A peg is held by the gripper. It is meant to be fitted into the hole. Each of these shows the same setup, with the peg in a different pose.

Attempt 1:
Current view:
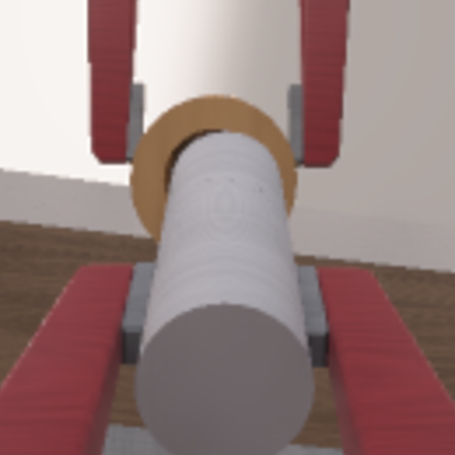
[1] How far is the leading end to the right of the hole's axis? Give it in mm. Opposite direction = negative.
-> 2
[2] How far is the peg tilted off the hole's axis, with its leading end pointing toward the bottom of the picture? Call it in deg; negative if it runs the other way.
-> -14.3
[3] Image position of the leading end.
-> (226, 184)
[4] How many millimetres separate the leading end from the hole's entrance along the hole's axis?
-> Can't tell exactly from nearly end-on: about 13 to 29 mm. A look from the side would settle it.

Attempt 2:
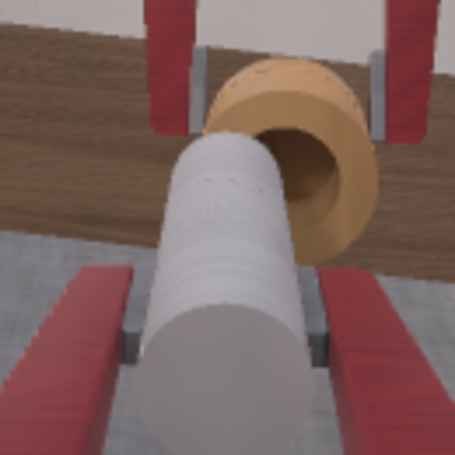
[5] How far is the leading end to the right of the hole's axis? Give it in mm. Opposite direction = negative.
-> -8
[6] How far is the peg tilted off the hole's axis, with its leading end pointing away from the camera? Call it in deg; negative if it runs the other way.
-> 0.7
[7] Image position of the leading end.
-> (226, 184)
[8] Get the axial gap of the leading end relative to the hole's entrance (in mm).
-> 2 mm

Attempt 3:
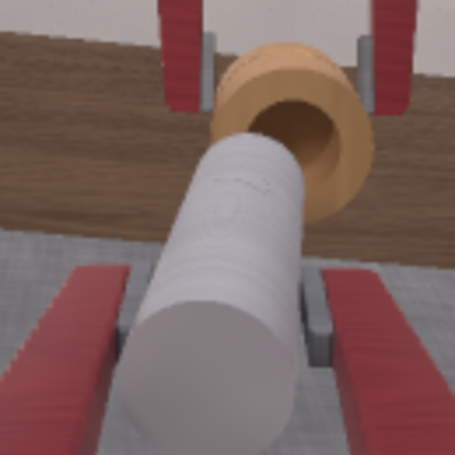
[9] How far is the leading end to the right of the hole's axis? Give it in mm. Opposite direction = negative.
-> -8
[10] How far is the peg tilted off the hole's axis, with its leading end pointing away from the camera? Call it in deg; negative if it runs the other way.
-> 1.3
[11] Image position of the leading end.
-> (248, 186)
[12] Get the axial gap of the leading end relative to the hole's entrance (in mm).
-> 20 mm

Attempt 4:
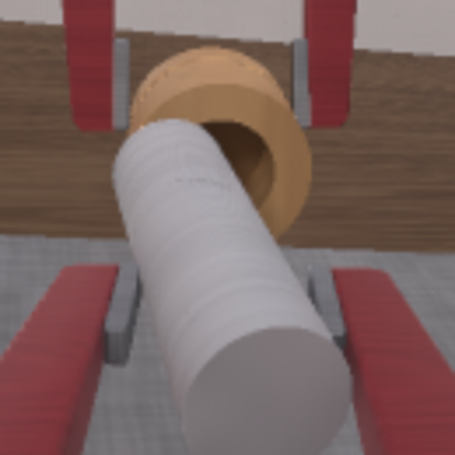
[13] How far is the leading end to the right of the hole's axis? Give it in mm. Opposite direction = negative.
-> -7
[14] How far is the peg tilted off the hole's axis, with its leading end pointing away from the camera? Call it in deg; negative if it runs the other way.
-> -4.4
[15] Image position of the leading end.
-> (168, 171)
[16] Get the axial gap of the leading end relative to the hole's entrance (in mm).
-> 1 mm

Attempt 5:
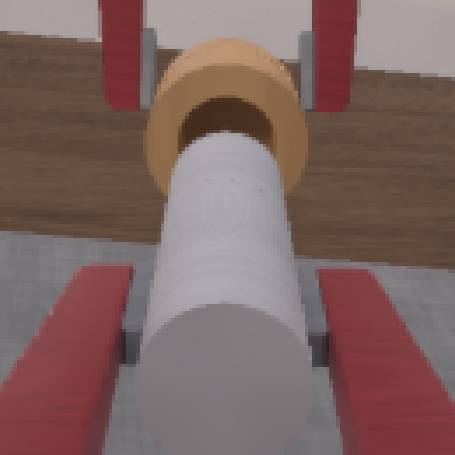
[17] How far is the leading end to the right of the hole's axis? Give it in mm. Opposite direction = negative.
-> 0
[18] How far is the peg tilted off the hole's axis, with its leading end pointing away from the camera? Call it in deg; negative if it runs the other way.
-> 0.0
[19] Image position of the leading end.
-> (226, 184)
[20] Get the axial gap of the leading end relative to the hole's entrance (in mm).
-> 19 mm

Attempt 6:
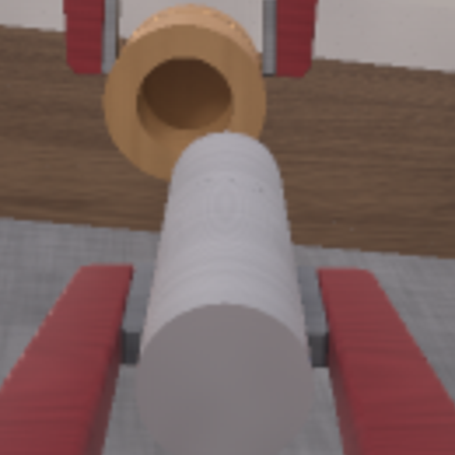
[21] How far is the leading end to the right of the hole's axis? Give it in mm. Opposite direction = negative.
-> 8
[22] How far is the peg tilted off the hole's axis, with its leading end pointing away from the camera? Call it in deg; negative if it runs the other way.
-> 0.0
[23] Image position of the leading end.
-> (226, 184)
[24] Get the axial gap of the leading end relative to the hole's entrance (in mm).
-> 21 mm

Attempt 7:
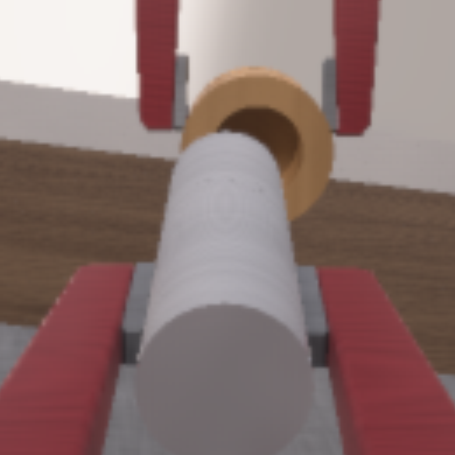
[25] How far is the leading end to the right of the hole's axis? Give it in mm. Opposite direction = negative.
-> -5
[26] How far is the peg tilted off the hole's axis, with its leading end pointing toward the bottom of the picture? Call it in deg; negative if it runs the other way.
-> -8.7
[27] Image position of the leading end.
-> (226, 184)
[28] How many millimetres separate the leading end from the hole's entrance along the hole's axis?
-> Can't tell exactly from nearly end-on: about 25 to 42 mm. A look from the side would settle it.
